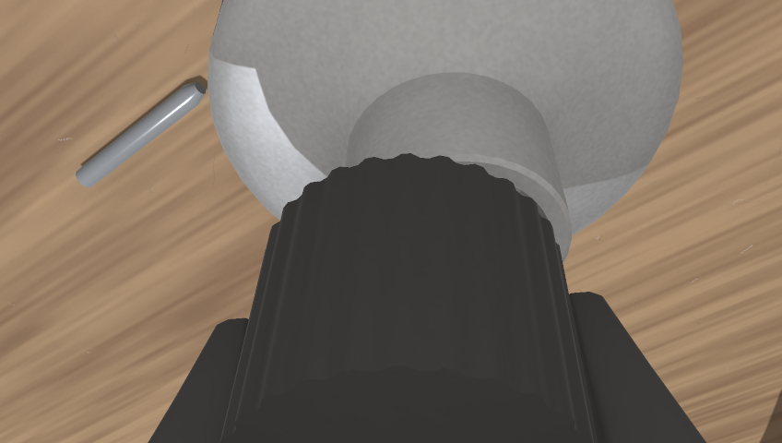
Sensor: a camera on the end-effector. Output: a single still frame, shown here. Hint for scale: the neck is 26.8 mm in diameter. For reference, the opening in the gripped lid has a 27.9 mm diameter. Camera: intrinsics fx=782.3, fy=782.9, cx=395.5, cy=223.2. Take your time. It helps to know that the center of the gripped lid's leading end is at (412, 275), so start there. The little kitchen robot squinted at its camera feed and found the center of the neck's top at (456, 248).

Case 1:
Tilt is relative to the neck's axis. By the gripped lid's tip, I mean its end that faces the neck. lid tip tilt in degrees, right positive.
2
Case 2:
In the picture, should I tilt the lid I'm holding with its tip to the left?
Yes
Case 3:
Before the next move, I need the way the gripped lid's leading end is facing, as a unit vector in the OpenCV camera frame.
[0.03, -0.64, 0.77]
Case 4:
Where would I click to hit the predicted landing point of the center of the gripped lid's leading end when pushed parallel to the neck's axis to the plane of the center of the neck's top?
(411, 249)
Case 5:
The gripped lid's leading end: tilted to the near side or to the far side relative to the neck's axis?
Far side
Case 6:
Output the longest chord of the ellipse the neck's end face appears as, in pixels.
222
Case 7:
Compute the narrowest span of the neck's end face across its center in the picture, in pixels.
157
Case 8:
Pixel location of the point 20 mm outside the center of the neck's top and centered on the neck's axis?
(469, 393)
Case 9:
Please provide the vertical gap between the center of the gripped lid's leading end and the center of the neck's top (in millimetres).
4.1
